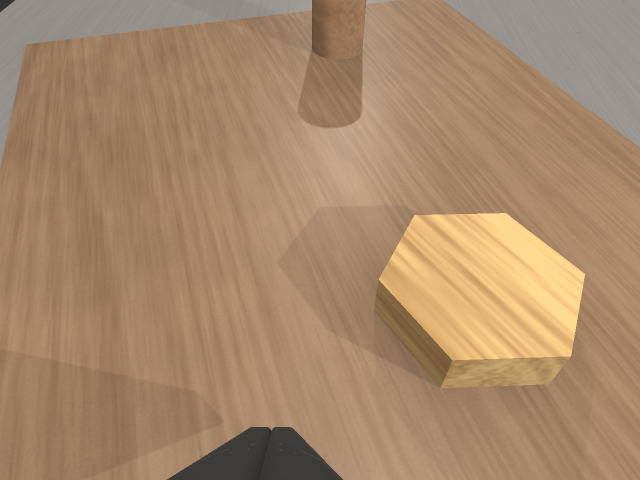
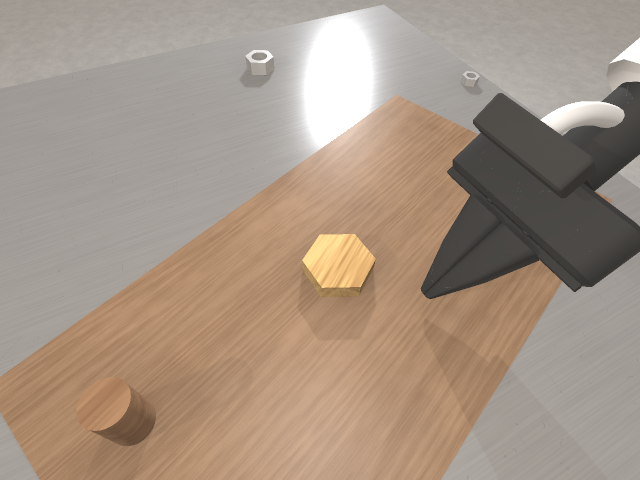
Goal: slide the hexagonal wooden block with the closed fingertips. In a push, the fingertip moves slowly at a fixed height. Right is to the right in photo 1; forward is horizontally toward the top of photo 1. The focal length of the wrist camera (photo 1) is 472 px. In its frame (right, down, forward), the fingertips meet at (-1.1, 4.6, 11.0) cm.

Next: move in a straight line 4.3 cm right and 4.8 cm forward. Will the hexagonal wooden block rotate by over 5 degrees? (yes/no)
yes

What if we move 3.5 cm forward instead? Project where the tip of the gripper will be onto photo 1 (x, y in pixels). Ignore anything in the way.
(280, 310)
